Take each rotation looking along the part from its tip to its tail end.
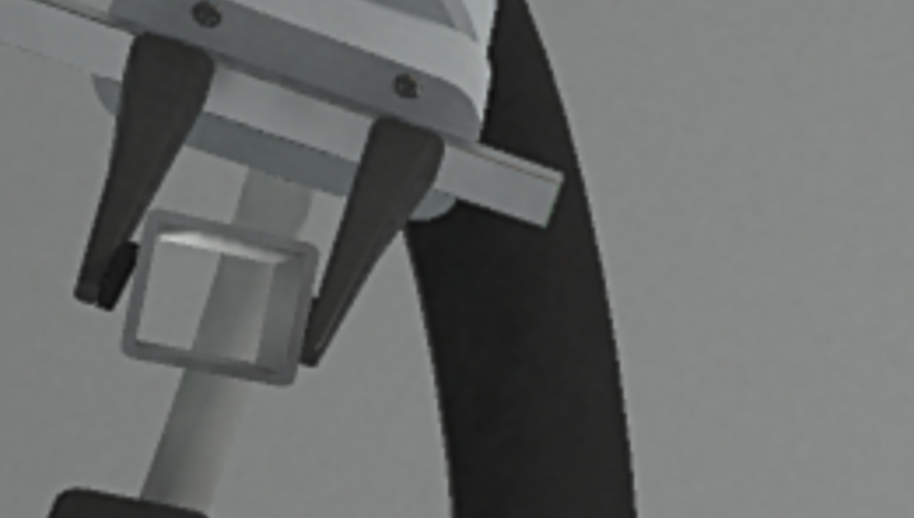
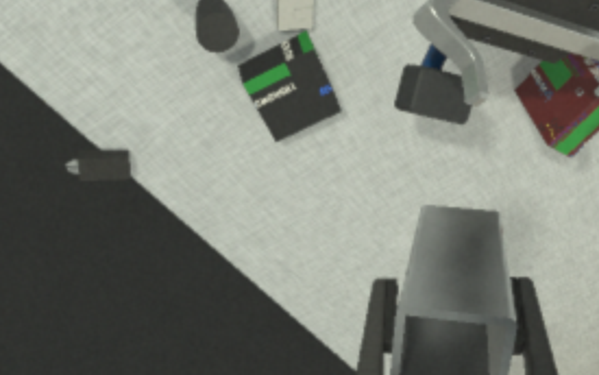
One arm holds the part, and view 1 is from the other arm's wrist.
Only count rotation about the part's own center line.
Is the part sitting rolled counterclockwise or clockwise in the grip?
counterclockwise
